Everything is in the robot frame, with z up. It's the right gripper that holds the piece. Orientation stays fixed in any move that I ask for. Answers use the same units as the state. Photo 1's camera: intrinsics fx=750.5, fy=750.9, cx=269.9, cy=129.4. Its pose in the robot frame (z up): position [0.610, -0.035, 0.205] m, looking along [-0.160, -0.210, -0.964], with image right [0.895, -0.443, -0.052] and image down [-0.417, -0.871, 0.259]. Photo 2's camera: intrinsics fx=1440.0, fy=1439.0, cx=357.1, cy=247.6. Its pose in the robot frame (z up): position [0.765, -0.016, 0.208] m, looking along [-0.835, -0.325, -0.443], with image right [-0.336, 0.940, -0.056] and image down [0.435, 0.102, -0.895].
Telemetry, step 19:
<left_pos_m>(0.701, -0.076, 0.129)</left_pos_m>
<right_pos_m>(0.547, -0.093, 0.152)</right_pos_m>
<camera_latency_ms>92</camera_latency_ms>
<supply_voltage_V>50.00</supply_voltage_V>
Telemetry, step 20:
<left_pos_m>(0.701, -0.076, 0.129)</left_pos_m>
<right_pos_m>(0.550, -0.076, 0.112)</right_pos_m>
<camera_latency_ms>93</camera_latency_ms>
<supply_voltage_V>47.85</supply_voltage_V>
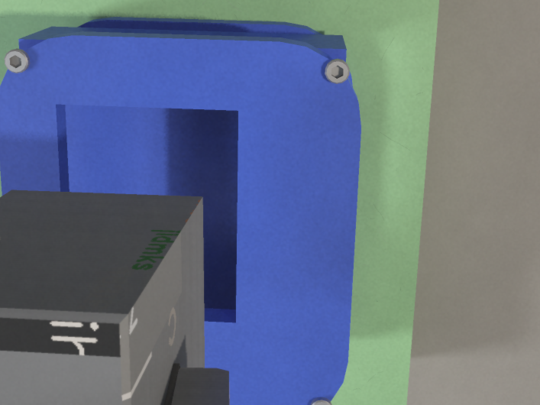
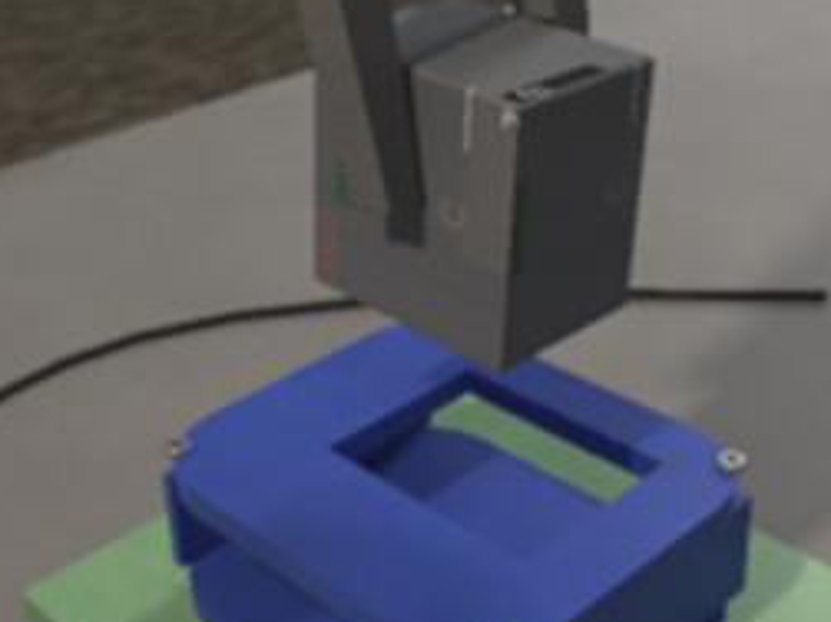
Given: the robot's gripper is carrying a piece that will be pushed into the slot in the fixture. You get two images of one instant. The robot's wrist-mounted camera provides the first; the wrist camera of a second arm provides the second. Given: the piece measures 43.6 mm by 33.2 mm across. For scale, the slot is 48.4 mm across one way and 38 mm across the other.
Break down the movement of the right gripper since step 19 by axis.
(0.003, 0.017, -0.040)

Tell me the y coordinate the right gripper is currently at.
-0.076

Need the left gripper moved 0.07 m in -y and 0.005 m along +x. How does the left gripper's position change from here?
(0.005, -0.070, 0.000)
